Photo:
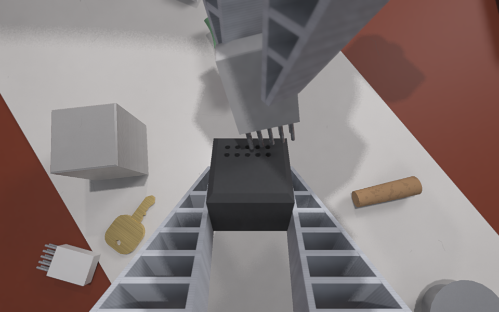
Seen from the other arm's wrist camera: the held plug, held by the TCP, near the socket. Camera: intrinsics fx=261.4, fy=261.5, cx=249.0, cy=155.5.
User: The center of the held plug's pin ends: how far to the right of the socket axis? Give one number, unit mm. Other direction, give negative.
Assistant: +8.1

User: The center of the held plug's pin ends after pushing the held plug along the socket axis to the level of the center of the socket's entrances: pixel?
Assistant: [270, 147]

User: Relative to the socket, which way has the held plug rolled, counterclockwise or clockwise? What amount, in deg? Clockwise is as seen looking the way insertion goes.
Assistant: 5° counterclockwise

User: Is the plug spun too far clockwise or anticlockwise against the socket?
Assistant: anticlockwise

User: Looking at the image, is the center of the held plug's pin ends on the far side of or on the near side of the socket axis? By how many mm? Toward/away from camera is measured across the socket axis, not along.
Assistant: 1.8 mm to the far side

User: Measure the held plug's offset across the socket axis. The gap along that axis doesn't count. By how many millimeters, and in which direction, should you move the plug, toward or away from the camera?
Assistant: 1.8 mm toward the camera

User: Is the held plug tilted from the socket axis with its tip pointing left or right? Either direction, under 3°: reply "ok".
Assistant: right

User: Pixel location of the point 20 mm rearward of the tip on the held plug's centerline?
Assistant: [261, 91]

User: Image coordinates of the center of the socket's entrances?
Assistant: [247, 150]

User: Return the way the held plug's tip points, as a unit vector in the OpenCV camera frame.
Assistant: [0.20, 0.64, 0.74]

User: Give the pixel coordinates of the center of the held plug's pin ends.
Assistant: [271, 139]

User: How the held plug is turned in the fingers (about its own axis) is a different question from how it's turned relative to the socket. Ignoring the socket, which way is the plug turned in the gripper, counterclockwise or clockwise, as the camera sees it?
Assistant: It's turned clockwise in the gripper.

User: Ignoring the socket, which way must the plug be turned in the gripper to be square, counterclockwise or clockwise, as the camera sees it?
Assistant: It must be turned counterclockwise in the gripper.

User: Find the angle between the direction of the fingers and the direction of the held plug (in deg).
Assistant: 17

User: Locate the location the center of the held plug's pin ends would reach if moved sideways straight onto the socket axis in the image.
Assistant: [247, 142]

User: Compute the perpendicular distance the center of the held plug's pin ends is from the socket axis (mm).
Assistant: 8.3
